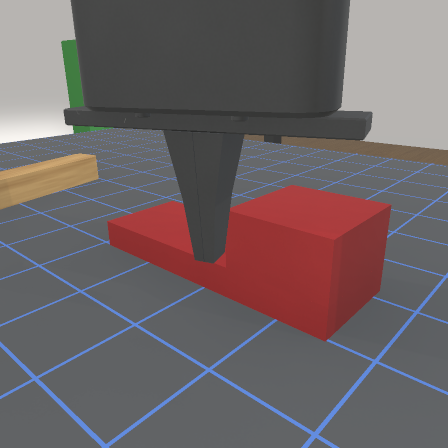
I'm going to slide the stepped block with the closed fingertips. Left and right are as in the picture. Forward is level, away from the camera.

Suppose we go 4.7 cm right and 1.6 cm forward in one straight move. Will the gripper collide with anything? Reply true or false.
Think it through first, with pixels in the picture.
Path of the gripper's tip: [210, 257] to [322, 240]
Height above the table: 3.3 cm to 3.3 cm
After 1.9 cm, a finger hits the stepped block at [272, 222].
Answer: true
